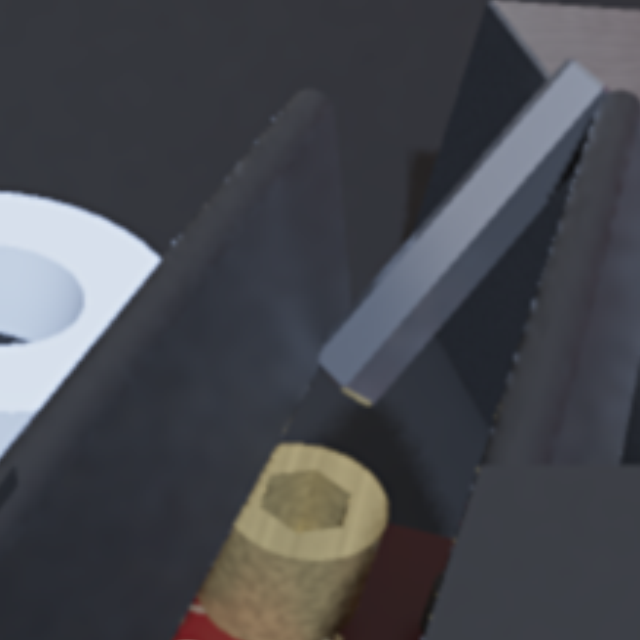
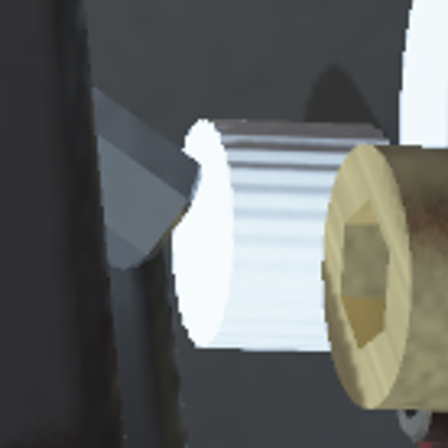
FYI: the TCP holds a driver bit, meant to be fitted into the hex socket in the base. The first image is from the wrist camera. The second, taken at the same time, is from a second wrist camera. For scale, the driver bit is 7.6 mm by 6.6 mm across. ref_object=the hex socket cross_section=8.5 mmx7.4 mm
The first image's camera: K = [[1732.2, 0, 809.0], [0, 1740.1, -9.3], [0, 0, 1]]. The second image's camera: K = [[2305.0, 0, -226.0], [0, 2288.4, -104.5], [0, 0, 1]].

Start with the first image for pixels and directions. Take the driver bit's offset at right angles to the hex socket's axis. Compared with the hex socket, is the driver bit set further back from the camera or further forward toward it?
Further back
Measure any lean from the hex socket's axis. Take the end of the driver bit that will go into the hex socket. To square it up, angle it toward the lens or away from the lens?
Away from the lens
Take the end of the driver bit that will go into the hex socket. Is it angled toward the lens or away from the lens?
Toward the lens
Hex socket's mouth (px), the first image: [306, 500]
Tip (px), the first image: [340, 379]
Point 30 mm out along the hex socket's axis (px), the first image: [395, 217]
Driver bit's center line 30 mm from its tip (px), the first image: [566, 118]
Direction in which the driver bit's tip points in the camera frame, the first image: [-0.64, 0.75, -0.14]
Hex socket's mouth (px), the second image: [364, 275]
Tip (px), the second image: [167, 222]
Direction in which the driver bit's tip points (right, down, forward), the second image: [0.81, 0.59, -0.03]
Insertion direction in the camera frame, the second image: [1.00, 0.04, 0.08]
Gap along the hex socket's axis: 10.1 mm
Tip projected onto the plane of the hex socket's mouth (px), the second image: [344, 228]
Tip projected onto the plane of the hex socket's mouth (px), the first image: [312, 469]
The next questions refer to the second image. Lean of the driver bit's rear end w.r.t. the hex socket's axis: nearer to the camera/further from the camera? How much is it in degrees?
Further, 1°
